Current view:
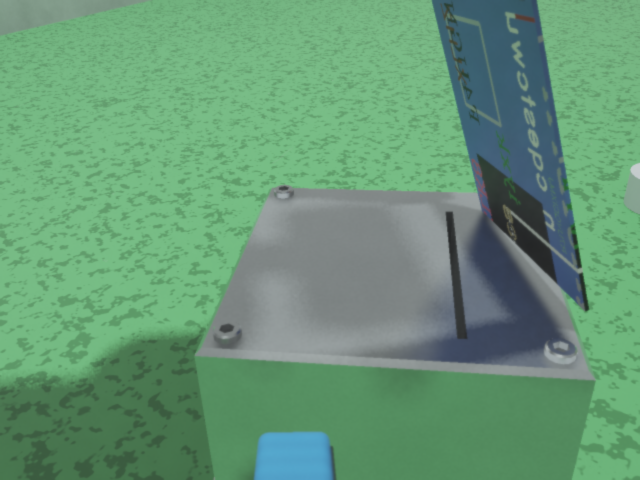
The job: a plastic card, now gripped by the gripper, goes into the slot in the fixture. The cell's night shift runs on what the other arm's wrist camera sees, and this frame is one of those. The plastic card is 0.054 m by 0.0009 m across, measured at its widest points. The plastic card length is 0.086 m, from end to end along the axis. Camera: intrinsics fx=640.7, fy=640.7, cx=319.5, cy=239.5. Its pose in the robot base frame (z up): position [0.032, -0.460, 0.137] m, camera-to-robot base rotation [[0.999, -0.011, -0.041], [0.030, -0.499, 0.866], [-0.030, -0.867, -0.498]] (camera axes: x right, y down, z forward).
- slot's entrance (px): [454, 265]
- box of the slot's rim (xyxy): [445, 211, 467, 338]
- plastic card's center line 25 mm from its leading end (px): [506, 156]
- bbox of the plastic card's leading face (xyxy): [483, 212, 585, 308]
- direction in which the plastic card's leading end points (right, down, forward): [0.32, 0.85, 0.43]
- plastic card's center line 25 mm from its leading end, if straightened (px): [542, 152]
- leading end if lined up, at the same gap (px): [455, 255]
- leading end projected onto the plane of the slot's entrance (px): [525, 263]
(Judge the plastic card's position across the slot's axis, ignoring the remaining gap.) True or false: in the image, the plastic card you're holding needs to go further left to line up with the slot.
True
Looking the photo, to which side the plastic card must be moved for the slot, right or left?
Left
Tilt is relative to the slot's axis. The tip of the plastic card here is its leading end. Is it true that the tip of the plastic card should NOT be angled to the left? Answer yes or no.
no
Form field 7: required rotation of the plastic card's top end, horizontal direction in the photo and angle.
Right, 17°
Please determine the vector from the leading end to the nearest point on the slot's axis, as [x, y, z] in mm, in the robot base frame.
[-16.6, -0.6, 0.0]
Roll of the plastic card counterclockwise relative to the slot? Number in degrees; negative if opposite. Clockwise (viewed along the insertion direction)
17
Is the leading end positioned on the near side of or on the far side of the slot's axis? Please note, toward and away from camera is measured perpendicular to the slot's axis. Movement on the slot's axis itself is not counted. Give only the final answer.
far side
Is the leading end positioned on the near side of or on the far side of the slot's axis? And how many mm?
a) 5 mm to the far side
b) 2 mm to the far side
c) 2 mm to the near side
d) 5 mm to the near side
a
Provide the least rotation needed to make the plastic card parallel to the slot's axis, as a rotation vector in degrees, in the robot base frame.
[2, 17, 0]
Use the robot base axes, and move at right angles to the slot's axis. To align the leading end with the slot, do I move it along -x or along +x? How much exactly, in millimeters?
-x, 17 mm
